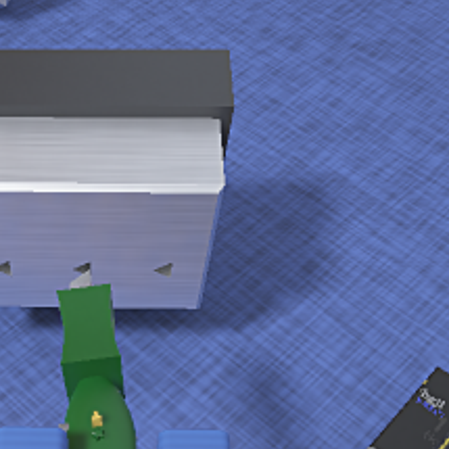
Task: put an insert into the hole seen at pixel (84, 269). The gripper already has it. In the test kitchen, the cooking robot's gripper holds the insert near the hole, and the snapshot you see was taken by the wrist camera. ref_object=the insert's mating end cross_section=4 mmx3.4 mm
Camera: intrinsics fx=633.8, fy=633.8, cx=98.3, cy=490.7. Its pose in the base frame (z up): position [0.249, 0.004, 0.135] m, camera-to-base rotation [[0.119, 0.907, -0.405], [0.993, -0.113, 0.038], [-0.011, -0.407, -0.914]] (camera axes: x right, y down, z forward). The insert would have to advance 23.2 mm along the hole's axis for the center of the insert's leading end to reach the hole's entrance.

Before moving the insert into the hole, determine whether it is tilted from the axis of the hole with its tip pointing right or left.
Left

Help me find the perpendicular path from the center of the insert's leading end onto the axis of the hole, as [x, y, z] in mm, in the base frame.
[-0.2, -1.4, -22.2]

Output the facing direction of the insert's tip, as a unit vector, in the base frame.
[-0.97, 0.04, -0.22]

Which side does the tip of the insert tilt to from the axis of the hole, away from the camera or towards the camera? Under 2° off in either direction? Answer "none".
Away

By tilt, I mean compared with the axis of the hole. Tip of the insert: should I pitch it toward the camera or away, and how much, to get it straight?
Toward, 13°

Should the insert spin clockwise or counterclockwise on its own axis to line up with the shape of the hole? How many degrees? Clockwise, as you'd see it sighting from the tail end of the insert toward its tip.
Hard to tell from this view: somewhere between 37° clockwise and 1° clockwise. A closer look or another angle would help.

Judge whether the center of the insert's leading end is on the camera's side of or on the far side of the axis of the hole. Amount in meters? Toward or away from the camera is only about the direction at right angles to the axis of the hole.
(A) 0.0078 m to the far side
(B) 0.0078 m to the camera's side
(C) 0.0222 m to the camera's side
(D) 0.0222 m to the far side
C

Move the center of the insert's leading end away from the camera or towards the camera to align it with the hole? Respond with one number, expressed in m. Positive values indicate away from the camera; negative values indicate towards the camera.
+0.0222

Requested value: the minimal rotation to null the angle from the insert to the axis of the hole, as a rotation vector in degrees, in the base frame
[2, 13, -6]

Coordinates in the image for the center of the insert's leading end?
x=83, y=280

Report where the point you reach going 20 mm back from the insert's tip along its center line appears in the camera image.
x=92, y=364

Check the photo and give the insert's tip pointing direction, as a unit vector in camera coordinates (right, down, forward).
[-0.07, -0.80, 0.60]

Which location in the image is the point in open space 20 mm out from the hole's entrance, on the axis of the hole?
x=81, y=348

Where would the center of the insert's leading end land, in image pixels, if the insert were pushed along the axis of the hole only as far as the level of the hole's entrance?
x=88, y=178

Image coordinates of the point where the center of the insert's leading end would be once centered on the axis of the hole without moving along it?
x=80, y=361
